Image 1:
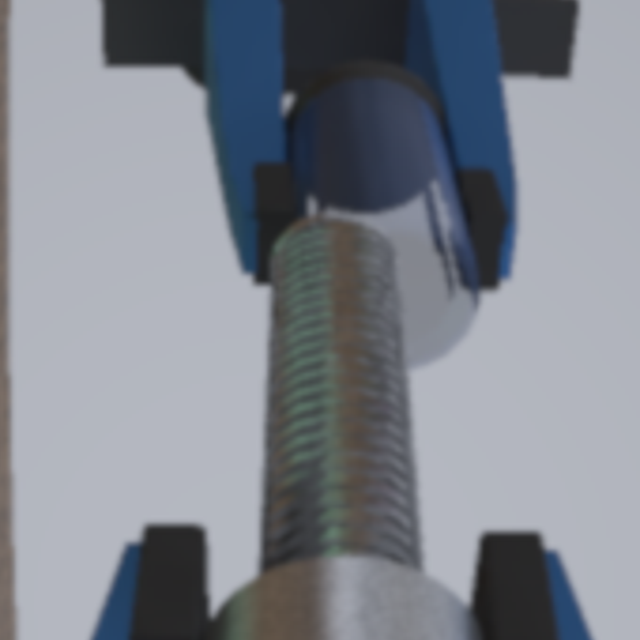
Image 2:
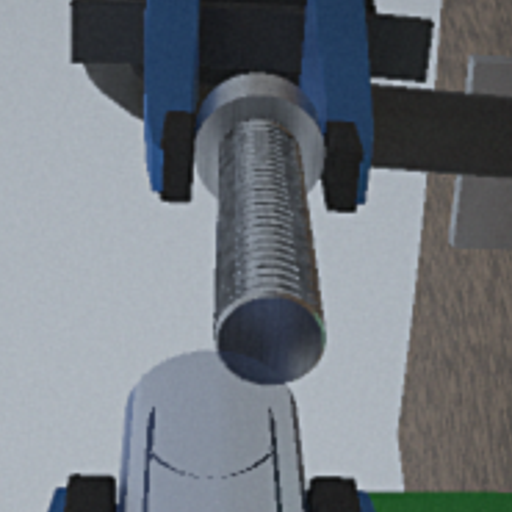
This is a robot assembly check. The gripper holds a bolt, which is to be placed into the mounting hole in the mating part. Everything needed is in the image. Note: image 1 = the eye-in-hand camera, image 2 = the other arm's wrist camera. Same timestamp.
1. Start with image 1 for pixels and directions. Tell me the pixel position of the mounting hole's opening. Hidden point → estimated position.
(389, 299)
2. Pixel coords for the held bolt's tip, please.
(334, 264)
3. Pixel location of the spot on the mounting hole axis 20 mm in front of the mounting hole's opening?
(402, 386)
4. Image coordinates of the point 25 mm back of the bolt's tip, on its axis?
(337, 384)
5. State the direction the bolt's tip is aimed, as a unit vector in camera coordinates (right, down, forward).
[0.03, -0.71, 0.70]
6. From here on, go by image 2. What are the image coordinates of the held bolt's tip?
(270, 342)
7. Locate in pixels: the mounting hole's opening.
(210, 420)
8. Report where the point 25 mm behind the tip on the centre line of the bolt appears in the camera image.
(265, 255)
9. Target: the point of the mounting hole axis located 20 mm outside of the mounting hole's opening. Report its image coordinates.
(209, 337)
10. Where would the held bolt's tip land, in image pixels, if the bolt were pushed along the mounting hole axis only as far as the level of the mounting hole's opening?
(272, 370)
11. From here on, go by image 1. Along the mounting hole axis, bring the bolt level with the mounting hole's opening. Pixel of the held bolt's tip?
(332, 238)
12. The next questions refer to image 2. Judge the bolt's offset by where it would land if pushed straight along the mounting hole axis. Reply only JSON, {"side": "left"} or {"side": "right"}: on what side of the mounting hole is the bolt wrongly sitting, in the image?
{"side": "right"}
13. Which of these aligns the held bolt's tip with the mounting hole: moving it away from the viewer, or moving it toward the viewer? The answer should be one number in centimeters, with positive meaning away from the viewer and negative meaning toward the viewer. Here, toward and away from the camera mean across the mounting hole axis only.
+0.8
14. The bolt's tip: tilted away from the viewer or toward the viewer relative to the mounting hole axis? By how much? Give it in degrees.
2° toward
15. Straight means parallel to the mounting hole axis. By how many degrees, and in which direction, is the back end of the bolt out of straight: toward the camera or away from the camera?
2°, away from the camera
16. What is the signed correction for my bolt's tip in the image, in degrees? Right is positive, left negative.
2°
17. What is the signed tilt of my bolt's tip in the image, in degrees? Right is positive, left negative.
-2°
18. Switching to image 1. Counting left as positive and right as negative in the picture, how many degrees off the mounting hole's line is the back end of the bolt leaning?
2°
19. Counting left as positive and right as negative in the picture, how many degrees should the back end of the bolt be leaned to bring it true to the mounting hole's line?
-2°
